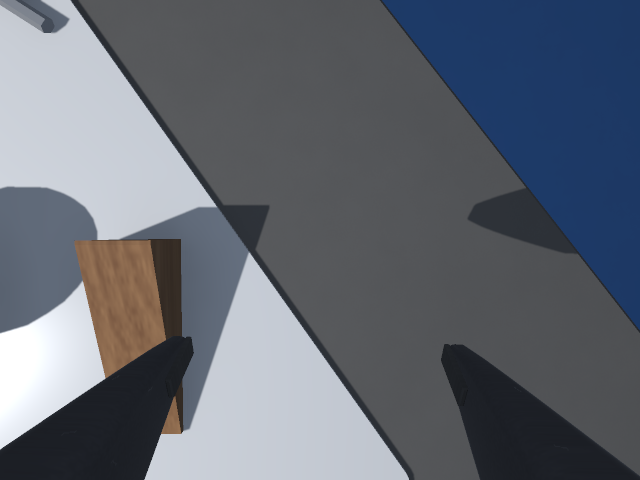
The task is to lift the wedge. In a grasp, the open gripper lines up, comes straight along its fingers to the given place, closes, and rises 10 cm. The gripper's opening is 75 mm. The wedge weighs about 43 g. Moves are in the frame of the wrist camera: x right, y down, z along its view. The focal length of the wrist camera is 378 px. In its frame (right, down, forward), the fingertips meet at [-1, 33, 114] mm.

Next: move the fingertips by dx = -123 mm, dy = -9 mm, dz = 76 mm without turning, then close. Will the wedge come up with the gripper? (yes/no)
no

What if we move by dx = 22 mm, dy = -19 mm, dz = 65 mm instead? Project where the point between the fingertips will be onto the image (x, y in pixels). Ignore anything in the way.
[365, 268]

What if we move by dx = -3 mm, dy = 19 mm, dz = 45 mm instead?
[311, 361]

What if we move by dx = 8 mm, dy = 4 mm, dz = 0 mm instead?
[344, 361]
